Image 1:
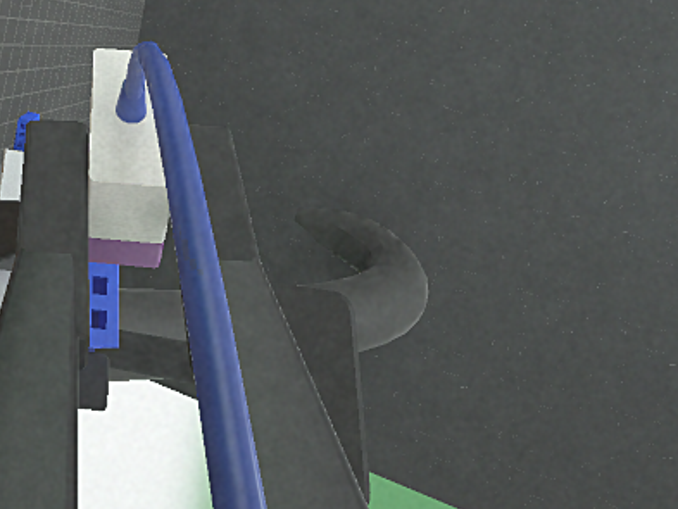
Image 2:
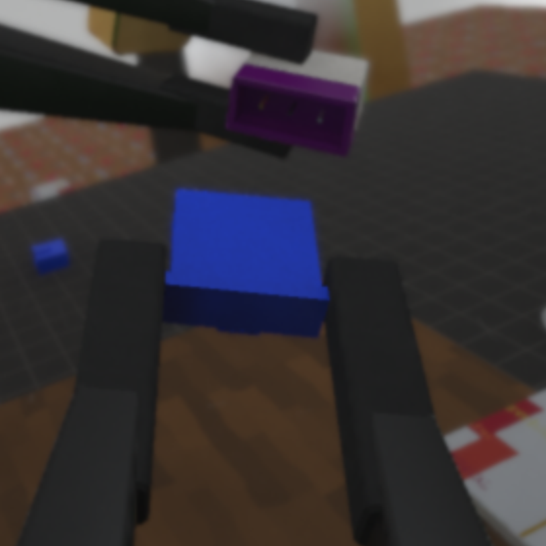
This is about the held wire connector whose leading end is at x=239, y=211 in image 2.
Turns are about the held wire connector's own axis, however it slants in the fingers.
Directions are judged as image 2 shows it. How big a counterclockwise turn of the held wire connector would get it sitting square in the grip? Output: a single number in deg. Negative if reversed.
2

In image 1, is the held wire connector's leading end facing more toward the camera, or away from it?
toward
